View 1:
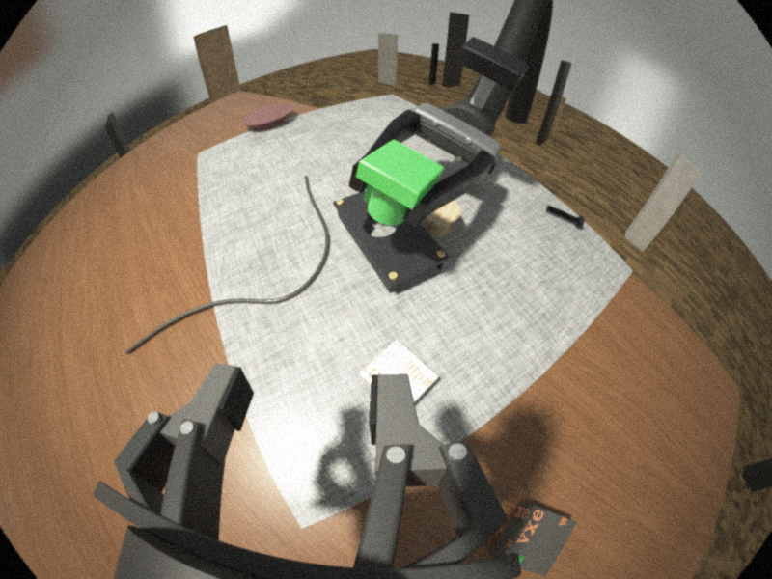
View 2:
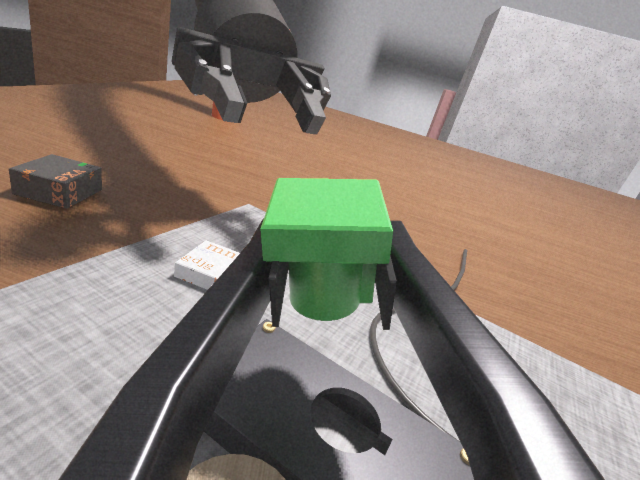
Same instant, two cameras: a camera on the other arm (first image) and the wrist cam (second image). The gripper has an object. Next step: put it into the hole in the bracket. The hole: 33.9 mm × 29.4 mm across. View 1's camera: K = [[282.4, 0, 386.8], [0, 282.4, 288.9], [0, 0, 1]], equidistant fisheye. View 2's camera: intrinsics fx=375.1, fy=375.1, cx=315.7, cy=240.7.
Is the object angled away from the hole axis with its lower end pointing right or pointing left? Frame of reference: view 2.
right
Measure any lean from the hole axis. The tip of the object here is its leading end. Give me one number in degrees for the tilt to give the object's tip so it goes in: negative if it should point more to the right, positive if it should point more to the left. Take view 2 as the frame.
+12.0°
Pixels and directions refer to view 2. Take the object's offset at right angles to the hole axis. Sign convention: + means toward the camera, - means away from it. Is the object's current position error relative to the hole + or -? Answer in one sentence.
The error is -.
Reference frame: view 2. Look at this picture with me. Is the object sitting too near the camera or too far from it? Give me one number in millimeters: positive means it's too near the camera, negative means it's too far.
-15 mm
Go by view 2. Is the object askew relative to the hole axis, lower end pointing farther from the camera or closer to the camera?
farther
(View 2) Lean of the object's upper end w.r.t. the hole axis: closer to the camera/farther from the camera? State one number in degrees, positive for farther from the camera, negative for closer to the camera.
-7.4
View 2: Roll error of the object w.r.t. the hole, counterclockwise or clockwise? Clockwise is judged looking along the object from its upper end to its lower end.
counterclockwise
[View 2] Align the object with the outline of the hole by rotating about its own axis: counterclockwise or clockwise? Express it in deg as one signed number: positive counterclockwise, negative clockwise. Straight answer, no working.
-29.8
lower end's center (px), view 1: [387, 210]
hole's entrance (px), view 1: [379, 225]
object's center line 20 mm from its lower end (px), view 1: [395, 189]
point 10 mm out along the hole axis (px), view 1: [379, 216]
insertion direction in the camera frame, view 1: [-0.01, 0.55, 0.84]
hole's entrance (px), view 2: [346, 417]
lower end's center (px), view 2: [324, 296]
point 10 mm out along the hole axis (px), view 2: [353, 401]
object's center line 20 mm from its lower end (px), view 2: [325, 254]
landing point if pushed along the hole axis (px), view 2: [302, 368]
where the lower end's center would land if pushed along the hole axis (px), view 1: [386, 248]
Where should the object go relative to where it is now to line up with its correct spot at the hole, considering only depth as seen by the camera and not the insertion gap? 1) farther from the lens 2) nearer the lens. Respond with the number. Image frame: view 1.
1
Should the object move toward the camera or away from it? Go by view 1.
away
